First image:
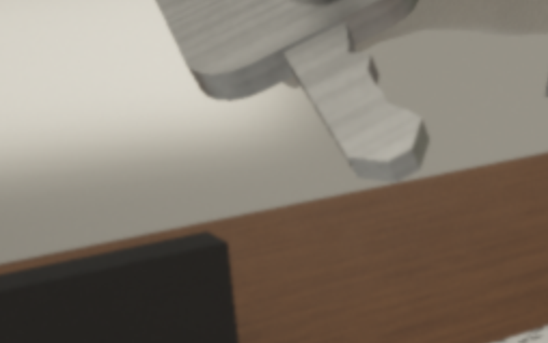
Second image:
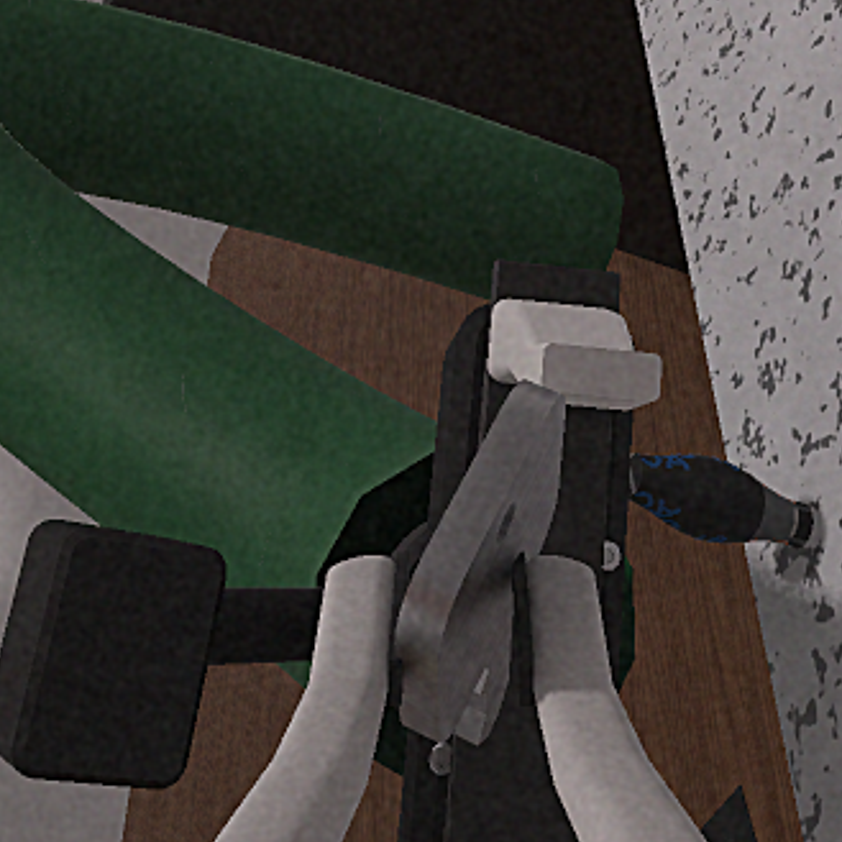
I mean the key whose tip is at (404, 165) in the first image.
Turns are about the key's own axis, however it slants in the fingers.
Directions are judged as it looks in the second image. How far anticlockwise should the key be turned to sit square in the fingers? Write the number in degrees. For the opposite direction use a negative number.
26

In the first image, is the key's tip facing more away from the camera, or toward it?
Toward

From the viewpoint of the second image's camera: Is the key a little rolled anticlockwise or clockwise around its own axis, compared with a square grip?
Clockwise

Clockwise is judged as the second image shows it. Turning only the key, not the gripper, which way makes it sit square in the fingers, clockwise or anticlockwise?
Anticlockwise

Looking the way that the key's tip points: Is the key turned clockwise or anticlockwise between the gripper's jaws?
Clockwise

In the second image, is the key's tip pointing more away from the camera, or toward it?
Away
